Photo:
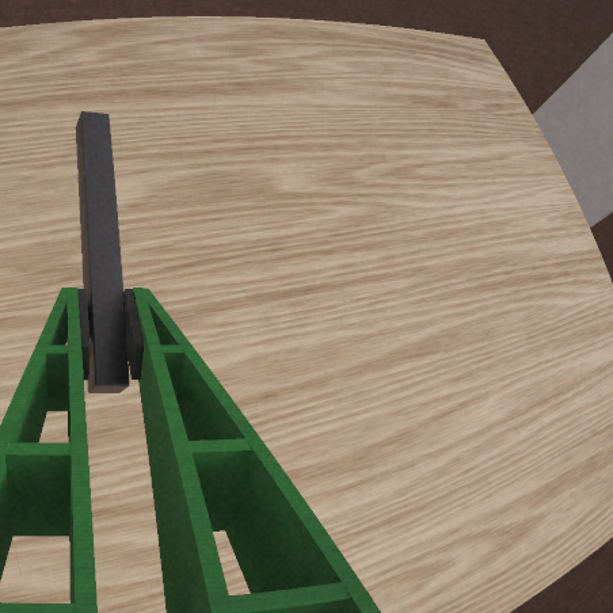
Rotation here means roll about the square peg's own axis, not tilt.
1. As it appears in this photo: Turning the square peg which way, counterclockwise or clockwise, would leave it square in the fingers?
counterclockwise
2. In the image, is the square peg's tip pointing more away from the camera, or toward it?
away
